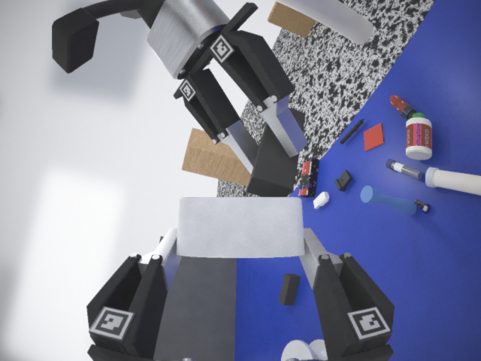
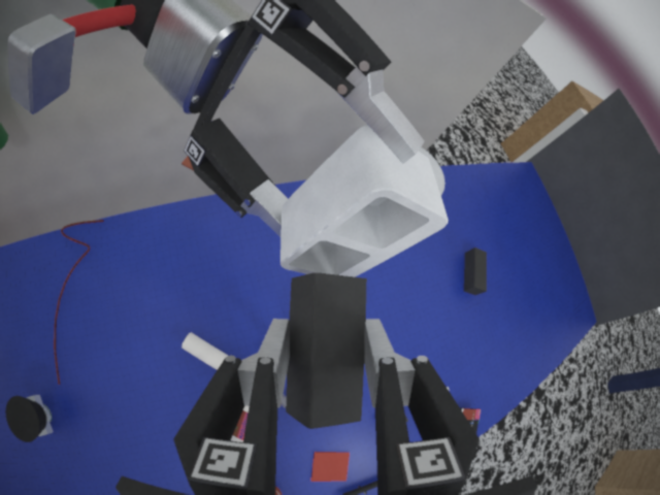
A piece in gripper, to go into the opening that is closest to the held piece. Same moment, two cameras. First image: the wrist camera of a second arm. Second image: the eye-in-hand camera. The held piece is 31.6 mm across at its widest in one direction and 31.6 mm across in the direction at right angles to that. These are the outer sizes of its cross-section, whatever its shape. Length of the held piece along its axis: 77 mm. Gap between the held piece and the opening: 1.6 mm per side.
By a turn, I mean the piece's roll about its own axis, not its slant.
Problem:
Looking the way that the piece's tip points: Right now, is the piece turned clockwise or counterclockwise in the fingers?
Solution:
clockwise
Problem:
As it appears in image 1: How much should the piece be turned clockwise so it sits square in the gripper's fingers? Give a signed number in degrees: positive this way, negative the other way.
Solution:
29
